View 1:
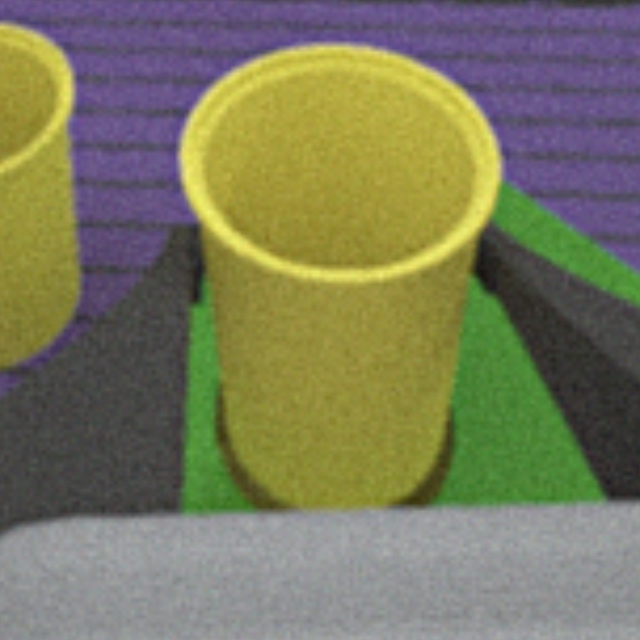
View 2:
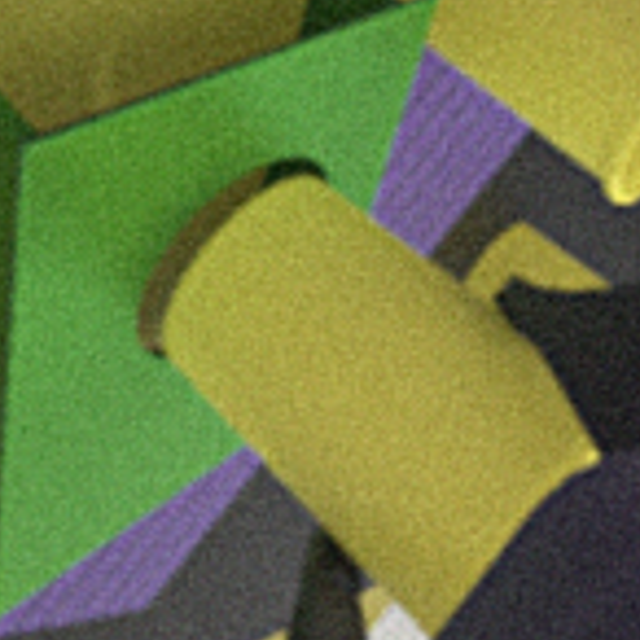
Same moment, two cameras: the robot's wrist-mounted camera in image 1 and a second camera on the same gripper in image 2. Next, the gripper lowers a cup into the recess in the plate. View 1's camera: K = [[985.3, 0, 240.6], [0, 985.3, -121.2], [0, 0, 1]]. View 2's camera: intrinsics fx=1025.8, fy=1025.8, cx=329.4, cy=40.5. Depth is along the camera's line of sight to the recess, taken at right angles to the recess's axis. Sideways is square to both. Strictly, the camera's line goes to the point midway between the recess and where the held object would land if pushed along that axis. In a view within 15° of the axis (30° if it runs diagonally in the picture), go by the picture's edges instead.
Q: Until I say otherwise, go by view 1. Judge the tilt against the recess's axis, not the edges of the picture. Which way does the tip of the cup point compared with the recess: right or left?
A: Right
